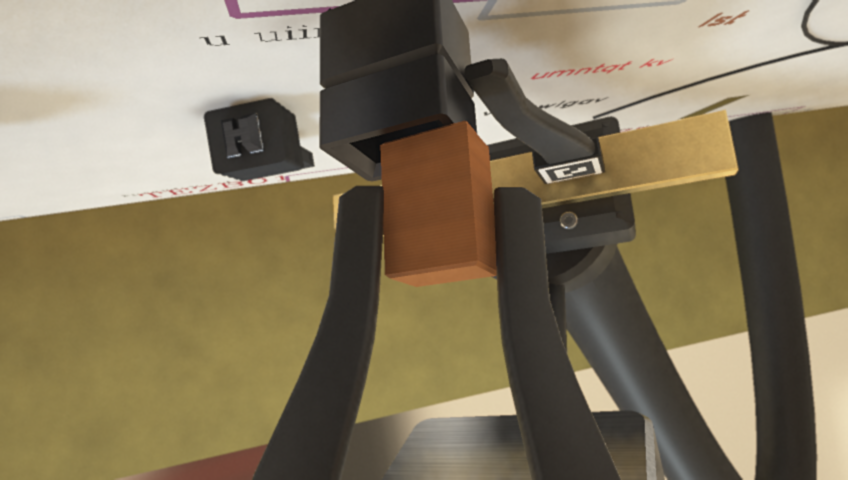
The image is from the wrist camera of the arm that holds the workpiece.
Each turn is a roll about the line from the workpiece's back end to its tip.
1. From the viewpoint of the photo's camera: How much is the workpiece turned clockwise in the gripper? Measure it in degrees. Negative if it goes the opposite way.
-25

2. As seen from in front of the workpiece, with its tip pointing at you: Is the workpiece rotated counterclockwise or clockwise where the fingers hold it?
clockwise
